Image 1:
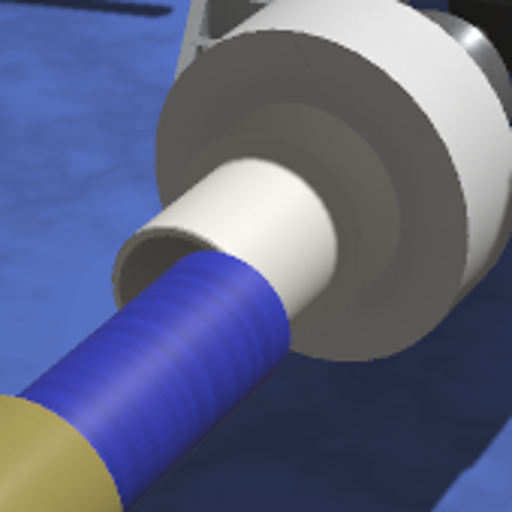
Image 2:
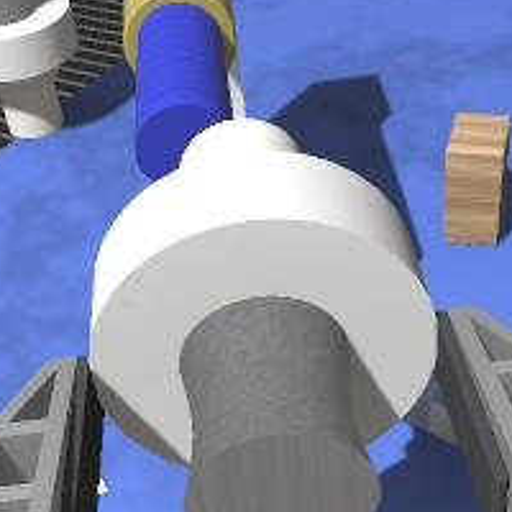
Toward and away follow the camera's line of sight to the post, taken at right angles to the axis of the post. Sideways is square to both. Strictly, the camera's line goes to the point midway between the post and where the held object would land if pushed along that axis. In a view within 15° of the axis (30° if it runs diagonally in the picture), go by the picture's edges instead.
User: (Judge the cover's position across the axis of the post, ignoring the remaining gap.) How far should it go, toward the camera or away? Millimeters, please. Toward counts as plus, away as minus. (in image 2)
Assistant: +2.7 mm
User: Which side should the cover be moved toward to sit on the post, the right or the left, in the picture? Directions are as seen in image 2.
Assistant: left
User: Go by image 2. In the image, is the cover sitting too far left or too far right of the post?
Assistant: Right
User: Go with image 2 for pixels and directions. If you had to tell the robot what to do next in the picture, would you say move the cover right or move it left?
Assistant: I'd say move it left.
